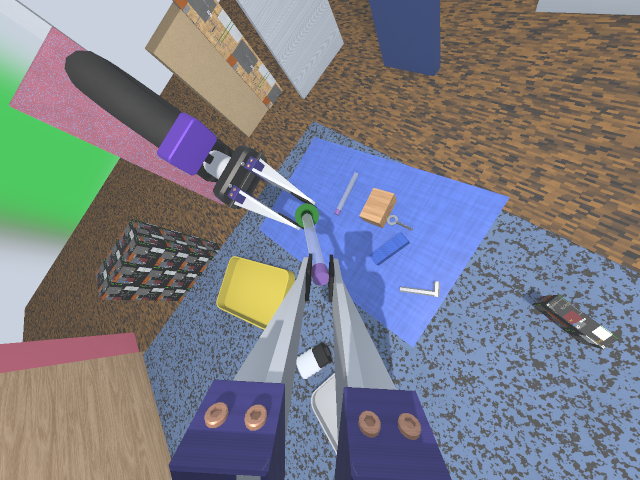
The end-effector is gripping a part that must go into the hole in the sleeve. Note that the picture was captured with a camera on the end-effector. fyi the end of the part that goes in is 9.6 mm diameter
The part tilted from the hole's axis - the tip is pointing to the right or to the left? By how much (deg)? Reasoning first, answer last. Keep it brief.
Tip at (306, 217)
50 mm back along its center line: (313, 244)
If it were straight, that would be at (307, 216)
The difference has a component of 5.8 px to the right
At about 1.24 px/mm, that's 5.8 / 1.24 = 4.7 mm
Its tail end leans asin(4.7 / 50) = 5° that way, so its tip points to the left
So: 5° left
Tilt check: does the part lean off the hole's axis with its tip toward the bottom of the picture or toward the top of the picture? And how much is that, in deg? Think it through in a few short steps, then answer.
Tip at (306, 217)
50 mm back along its center line: (313, 244)
If it were straight, that would be at (307, 216)
The difference has a component of 28.3 px toward the bottom of the picture
At about 1.24 px/mm, that's 28.3 / 1.24 = 22.8 mm
Its tail end leans asin(22.8 / 50) = 27° that way, so its tip points toward the top of the picture
So: 27° up
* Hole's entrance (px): (307, 215)
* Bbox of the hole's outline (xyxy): [301, 210, 312, 221]
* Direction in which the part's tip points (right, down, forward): [-0.15, -0.53, 0.84]
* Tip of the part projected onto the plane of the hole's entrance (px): (306, 217)
